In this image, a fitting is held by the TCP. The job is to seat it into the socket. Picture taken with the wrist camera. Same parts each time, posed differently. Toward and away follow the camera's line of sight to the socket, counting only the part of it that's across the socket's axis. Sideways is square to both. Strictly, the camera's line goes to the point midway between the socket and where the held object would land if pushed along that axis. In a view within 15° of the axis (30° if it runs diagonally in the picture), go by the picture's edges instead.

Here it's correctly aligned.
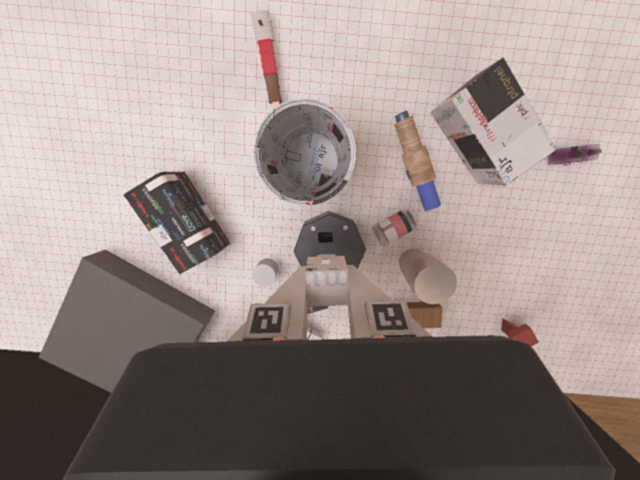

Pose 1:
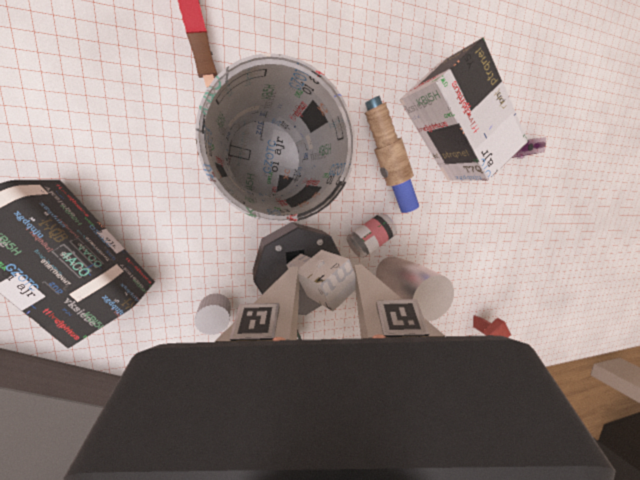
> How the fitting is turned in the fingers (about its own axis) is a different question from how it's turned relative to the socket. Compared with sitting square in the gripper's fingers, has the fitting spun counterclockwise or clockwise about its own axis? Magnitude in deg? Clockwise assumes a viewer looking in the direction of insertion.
24° counterclockwise
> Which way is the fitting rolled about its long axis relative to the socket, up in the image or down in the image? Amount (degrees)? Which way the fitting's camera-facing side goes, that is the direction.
22° down
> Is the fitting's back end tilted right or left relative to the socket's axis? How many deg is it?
21° right
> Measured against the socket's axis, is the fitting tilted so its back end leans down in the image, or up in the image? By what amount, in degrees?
1° up
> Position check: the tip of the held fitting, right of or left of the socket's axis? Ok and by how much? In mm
2 mm left
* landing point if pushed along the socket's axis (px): (292, 258)

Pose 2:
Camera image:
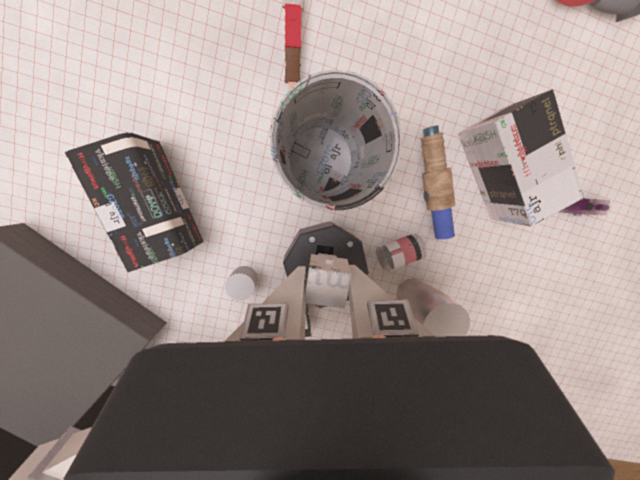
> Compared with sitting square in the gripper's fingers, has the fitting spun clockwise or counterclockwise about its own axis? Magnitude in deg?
10° clockwise
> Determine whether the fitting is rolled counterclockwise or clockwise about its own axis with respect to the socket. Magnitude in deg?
0°
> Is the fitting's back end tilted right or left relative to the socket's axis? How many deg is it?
6° left
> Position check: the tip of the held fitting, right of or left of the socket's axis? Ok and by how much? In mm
1 mm left
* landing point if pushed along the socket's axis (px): (322, 251)

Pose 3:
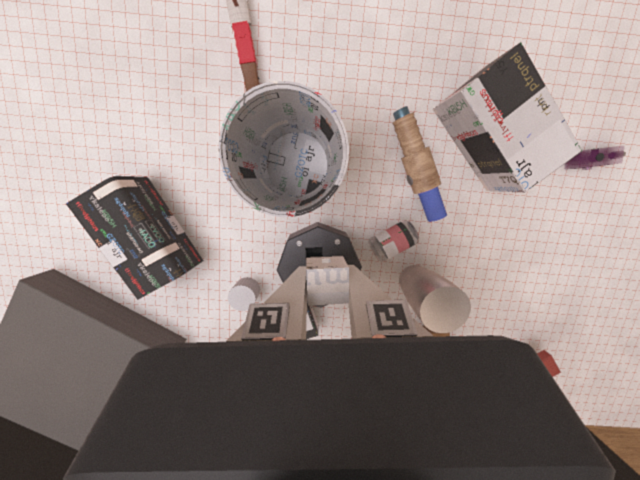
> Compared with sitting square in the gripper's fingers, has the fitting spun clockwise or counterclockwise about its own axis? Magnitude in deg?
0°
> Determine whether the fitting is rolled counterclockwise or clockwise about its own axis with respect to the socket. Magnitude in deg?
0°
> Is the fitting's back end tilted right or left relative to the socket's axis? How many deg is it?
2° right
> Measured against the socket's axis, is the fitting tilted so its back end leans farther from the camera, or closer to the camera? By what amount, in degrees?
2° closer
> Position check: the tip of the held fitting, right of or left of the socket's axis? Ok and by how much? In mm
6 mm right
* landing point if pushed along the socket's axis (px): (322, 252)

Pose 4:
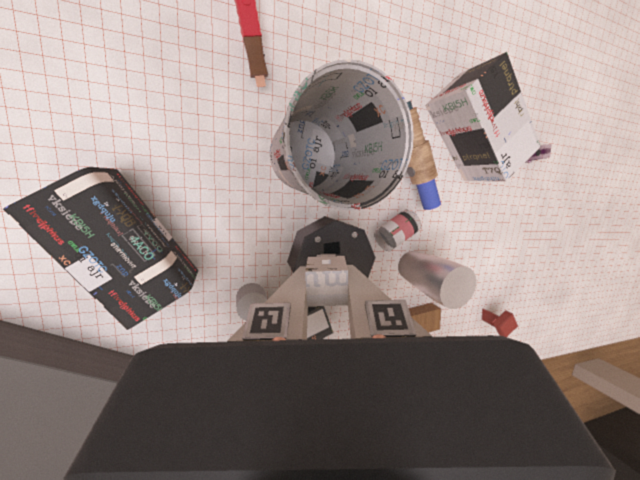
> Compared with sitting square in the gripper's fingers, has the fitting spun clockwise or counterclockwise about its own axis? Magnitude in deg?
0°
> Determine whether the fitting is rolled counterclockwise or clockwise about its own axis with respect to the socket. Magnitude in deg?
1° clockwise
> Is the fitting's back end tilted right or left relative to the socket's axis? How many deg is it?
19° left
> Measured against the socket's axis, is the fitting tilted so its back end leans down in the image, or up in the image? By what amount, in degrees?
1° down
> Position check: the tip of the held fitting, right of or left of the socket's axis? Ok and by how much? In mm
11 mm left
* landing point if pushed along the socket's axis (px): (317, 253)

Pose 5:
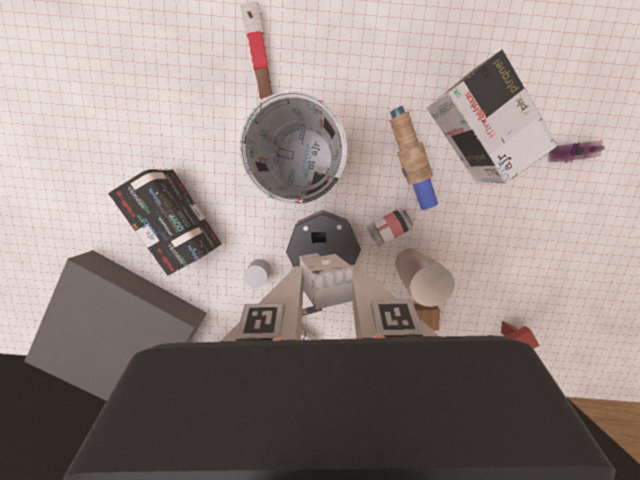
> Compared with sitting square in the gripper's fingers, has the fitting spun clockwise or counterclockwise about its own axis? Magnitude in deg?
1° counterclockwise
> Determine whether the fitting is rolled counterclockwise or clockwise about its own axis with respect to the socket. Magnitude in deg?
1° counterclockwise
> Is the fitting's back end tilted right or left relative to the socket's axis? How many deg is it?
21° right
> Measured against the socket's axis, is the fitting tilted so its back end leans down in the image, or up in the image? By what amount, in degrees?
1° down
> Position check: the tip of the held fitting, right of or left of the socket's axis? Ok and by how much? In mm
5 mm left
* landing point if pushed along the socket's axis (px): (312, 238)
